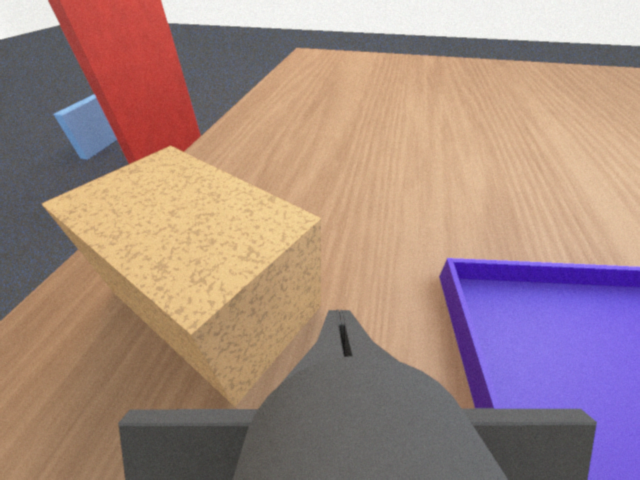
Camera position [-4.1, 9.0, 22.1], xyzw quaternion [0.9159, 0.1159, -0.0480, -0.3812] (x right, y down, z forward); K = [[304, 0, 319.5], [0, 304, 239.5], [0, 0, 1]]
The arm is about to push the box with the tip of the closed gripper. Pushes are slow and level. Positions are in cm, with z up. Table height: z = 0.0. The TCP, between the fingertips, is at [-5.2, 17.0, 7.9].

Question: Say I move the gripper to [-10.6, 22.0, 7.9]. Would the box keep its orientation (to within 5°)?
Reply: No.

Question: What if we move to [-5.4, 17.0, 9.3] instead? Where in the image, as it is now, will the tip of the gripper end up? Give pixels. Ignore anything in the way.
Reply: [336, 309]

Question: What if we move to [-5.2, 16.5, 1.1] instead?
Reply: [332, 385]

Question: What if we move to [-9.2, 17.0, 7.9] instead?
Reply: [265, 308]

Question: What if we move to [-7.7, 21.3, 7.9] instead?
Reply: [313, 257]
